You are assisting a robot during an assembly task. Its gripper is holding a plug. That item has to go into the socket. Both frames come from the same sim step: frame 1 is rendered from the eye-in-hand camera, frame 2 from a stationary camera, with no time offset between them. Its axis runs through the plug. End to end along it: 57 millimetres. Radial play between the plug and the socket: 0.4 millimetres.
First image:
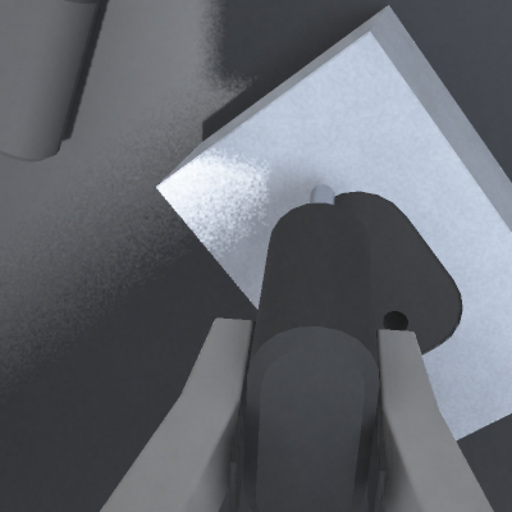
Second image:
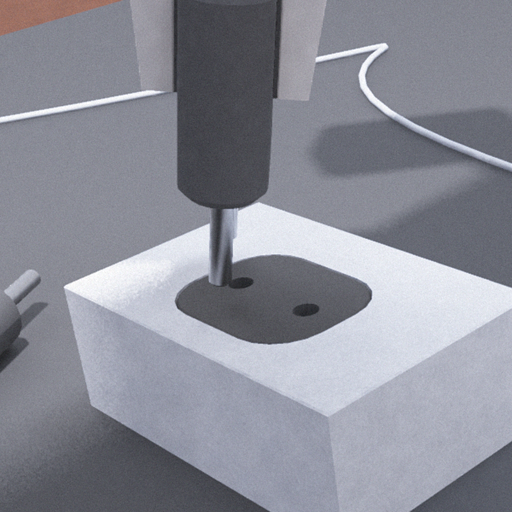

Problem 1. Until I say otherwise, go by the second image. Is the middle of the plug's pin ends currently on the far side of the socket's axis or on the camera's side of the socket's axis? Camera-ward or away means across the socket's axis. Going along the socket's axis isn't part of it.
Far side

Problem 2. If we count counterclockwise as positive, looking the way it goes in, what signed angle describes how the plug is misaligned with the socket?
-42.2°

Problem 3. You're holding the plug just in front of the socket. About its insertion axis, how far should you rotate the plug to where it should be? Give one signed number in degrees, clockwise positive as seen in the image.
-42.2°

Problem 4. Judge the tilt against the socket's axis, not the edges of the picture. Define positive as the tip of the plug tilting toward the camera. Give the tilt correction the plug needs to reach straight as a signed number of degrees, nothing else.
3.6

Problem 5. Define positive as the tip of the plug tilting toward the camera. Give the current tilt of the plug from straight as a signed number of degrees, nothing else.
-3.6

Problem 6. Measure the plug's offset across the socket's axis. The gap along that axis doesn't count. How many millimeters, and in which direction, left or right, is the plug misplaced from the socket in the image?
8 mm, left
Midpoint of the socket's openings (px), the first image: [367, 285]
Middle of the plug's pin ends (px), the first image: [319, 241]
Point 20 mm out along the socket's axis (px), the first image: [350, 337]
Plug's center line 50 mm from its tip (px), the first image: [310, 413]
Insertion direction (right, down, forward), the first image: [0.14, -0.42, 0.90]
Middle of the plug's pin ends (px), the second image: [223, 259]
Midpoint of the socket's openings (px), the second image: [272, 296]
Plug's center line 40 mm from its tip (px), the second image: [228, 60]
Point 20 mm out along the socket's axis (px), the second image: [258, 198]
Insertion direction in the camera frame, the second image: [0.09, 0.88, 0.47]
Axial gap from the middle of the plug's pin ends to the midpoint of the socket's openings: 4 mm
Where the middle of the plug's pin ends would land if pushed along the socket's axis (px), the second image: [226, 278]
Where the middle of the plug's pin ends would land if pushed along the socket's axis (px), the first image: [323, 232]
